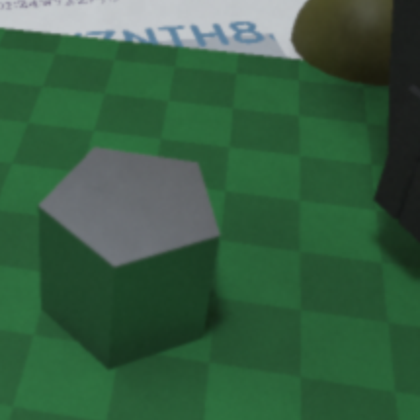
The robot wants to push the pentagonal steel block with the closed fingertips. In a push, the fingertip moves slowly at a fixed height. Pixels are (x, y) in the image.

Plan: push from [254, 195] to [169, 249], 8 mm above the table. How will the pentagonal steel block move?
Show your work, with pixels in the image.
In the image, it goes mostly left.
The center of mass is at [128, 255]. Projected to the push's height, it's at [127, 278].
The push's line passes through the center of mass.
Pushing left, through the center of mass, slides it with almost no turn.
Answer: It slides along with almost no turn.
